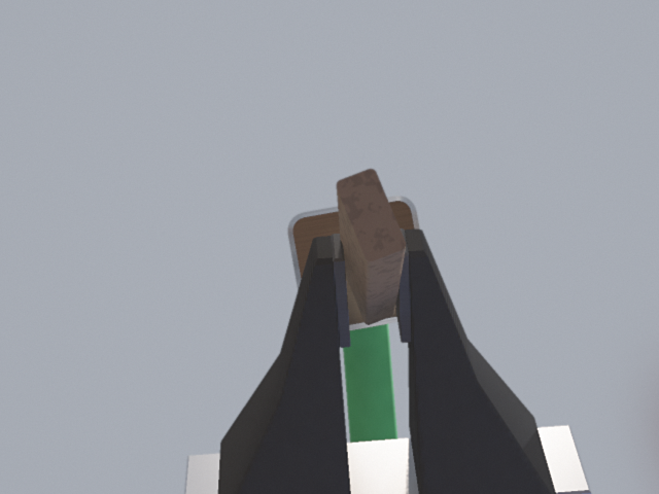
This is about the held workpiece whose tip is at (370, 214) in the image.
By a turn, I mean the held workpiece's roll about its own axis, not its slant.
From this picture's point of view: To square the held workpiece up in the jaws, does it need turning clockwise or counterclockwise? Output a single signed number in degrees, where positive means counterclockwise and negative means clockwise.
-17
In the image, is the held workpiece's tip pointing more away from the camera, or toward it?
Toward
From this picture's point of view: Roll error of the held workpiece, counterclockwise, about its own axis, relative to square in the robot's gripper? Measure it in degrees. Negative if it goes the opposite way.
17
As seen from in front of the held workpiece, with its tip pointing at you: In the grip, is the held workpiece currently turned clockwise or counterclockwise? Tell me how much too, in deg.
Counterclockwise, 17°
